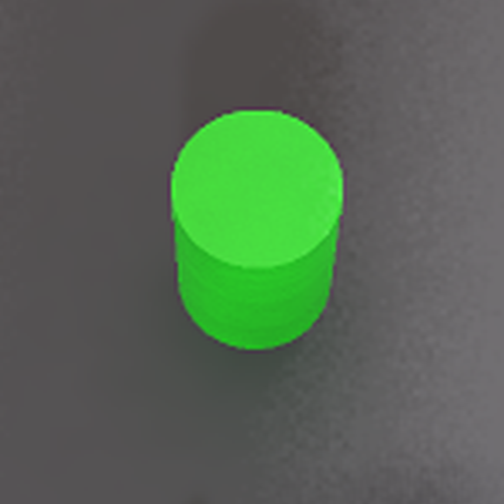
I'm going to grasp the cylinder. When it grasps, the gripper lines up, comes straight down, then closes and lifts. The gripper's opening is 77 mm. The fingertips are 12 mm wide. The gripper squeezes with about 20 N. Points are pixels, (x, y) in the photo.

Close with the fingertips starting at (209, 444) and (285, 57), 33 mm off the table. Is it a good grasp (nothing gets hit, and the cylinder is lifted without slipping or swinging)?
Yes.
